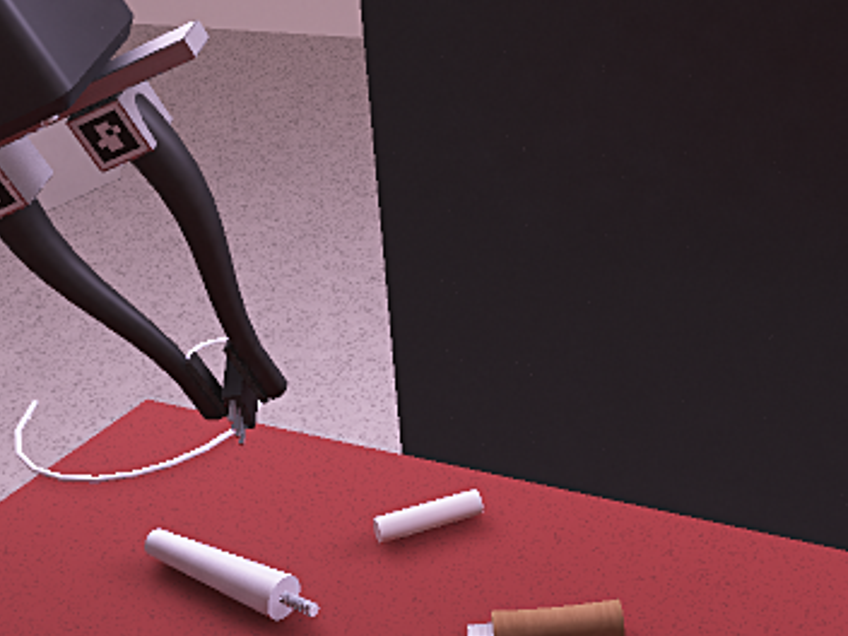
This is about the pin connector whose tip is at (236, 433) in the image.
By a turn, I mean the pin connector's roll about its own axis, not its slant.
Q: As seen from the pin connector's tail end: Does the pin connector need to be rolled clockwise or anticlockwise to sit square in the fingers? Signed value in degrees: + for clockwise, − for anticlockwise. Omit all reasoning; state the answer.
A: 22

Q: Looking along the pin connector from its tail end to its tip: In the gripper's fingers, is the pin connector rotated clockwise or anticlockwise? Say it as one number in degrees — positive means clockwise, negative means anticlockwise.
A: -22

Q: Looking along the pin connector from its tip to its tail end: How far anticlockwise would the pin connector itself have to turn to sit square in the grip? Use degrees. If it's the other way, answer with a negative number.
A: 22

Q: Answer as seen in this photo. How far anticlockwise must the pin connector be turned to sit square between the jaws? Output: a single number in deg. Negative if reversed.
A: 22
